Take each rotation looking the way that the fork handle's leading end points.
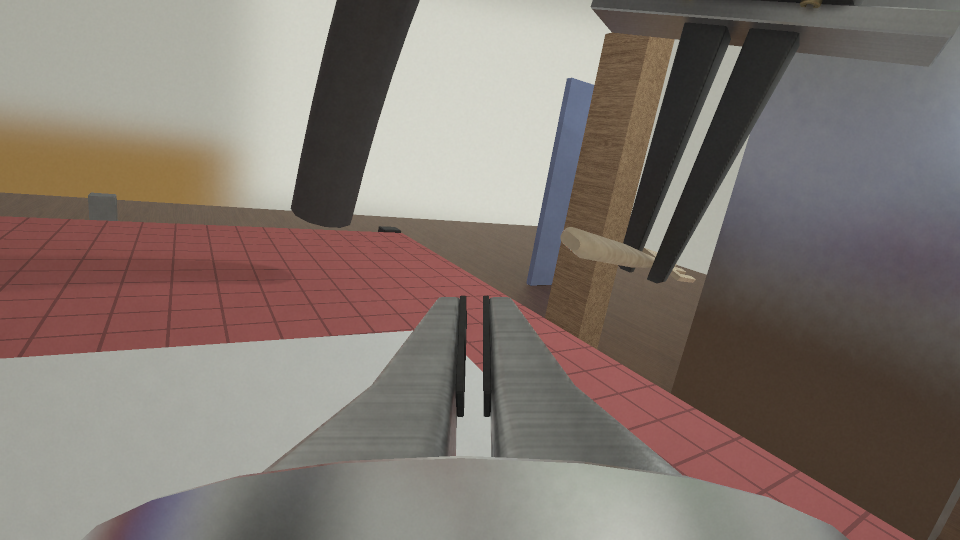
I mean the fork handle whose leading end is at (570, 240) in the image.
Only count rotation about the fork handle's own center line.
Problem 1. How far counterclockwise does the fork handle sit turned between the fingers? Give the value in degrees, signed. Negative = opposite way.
18
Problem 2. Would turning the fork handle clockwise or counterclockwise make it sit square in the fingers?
clockwise
